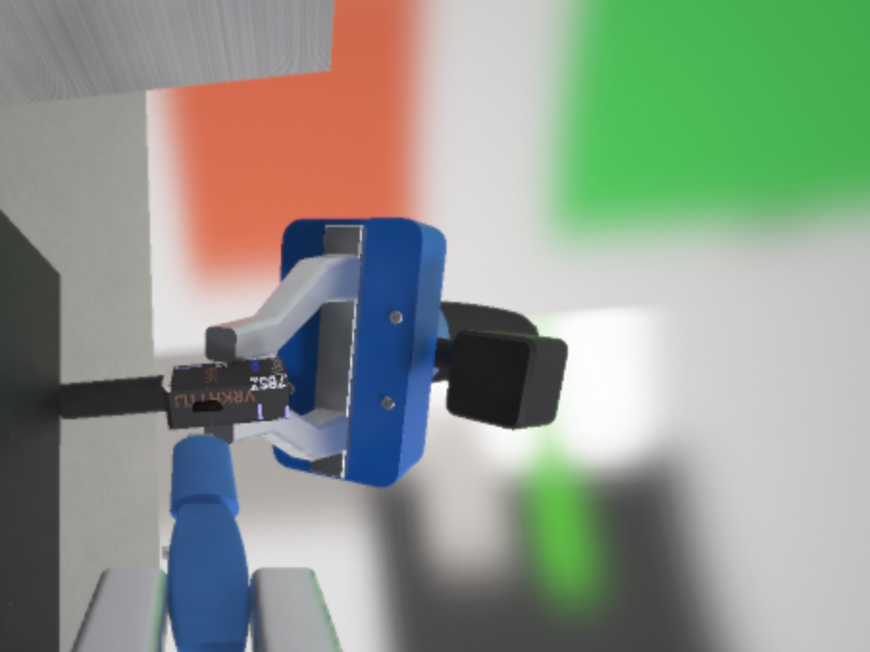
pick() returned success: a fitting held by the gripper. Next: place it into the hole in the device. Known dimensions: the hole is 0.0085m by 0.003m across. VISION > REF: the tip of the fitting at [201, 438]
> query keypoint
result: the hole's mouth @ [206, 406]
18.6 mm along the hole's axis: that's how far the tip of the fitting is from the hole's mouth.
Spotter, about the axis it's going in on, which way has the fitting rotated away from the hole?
Clockwise

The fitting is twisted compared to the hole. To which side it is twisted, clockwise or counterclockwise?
Clockwise

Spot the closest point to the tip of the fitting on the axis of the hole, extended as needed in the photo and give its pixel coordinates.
[204, 437]

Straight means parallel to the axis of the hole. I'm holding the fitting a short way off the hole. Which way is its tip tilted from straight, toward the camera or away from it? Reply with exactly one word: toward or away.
away

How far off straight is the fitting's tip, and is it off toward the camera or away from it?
2°, away from the camera

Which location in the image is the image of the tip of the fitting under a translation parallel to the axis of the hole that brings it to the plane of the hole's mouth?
[202, 407]

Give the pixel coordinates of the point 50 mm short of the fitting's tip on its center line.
[207, 570]

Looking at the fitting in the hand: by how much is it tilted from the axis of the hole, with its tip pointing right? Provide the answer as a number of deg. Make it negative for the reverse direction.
-3

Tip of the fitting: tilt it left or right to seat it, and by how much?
Right by 3°

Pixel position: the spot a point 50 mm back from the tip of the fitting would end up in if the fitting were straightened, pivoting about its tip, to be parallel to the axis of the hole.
[193, 578]
